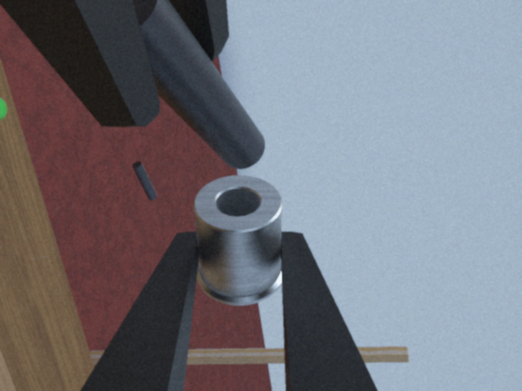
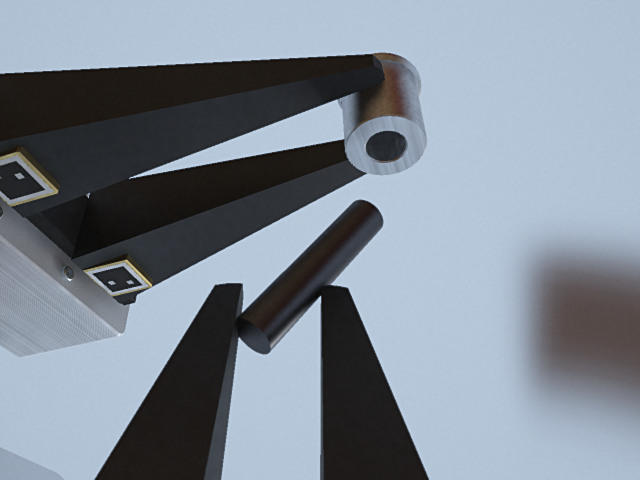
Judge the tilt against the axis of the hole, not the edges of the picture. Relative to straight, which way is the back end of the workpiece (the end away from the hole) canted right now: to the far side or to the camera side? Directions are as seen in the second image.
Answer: Camera side
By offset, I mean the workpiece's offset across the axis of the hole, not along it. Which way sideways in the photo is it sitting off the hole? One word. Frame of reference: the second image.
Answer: left
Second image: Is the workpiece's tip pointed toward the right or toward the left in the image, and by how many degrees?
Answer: Toward the right, 33.9°
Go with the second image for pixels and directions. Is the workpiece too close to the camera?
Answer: No.
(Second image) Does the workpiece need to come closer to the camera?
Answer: Yes.
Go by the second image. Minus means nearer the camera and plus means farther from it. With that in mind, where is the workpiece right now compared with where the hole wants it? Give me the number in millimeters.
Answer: +3.2 mm
